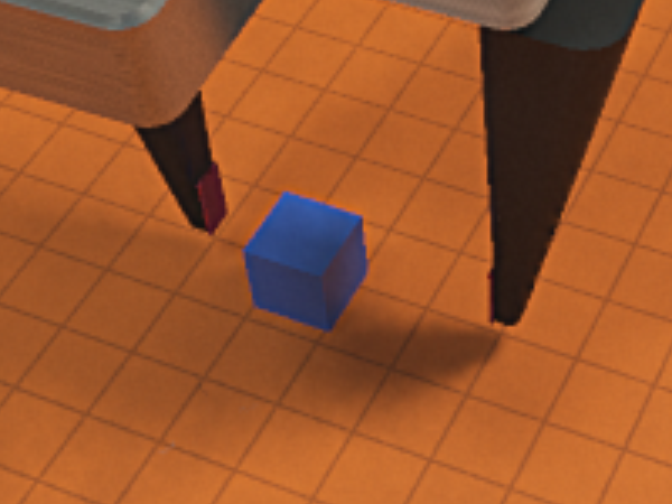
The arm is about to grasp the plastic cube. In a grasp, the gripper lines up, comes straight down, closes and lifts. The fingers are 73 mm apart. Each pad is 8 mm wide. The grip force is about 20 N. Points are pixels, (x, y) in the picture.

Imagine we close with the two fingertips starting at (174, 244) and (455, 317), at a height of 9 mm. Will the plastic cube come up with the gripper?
Yes
